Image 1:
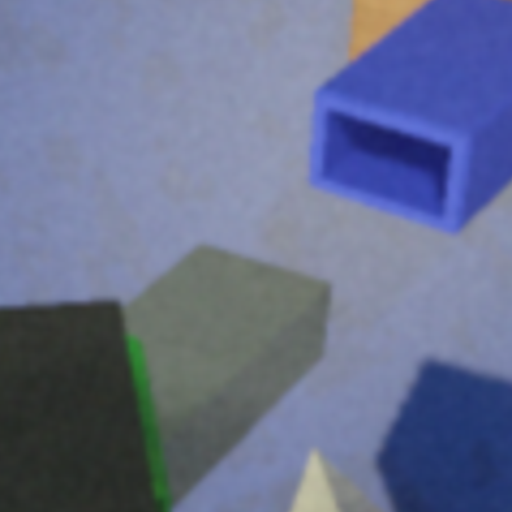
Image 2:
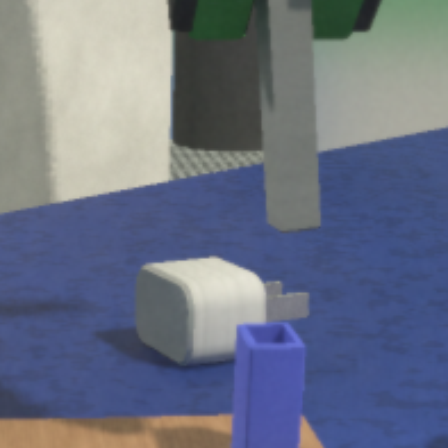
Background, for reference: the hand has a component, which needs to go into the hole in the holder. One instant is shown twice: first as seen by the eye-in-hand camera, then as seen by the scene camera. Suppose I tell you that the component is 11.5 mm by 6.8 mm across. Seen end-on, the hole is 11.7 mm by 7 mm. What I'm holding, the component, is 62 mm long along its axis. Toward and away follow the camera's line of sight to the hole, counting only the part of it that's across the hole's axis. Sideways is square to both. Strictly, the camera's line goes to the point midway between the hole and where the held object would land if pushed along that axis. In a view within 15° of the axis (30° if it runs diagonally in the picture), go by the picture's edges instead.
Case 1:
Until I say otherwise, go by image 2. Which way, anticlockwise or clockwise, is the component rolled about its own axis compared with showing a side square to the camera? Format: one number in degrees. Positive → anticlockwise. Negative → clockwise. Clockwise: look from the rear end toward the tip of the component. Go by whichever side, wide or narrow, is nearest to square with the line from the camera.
12
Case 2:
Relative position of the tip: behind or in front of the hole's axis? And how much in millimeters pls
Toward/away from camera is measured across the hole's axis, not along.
Behind, 0.6 mm
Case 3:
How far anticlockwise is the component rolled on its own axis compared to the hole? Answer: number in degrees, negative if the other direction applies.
1
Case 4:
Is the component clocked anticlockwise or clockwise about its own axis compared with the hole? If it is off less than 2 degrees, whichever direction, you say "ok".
ok
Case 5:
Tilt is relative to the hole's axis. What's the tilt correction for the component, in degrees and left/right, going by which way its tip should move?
6° left
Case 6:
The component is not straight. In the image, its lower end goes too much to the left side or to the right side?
right
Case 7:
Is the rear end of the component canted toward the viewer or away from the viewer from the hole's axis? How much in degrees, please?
Away, 3 degrees
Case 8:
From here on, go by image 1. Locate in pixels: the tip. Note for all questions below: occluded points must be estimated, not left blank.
(264, 297)
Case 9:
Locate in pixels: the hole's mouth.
(384, 162)
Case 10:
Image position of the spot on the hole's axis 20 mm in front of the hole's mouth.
(259, 273)
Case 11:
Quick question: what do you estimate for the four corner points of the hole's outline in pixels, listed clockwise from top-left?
(326, 107), (452, 146), (443, 219), (321, 178)
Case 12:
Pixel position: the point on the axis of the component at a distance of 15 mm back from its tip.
(172, 381)
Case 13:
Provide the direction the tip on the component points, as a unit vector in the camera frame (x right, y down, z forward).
[0.57, -0.45, 0.69]
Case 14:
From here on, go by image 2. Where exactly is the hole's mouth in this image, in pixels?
(270, 334)
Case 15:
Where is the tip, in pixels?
(293, 227)
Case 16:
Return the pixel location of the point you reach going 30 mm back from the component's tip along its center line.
(284, 42)
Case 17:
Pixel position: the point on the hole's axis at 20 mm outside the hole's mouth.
(276, 220)
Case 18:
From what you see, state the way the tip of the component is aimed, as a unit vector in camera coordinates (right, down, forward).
[0.09, 0.94, 0.32]
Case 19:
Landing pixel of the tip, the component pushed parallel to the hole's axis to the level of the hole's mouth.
(287, 334)
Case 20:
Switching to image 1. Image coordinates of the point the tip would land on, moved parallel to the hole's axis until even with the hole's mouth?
(381, 192)
